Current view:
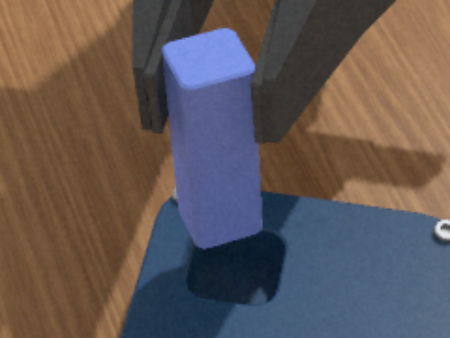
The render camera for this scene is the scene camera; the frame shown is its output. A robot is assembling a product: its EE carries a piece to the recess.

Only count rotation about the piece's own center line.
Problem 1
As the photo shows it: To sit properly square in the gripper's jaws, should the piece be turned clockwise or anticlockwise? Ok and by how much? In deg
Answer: clockwise, 32.0 degrees
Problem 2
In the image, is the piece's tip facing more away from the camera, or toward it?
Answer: away
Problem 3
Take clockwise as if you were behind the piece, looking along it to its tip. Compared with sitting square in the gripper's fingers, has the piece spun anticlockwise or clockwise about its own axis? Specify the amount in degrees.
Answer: anticlockwise, 32.0 degrees
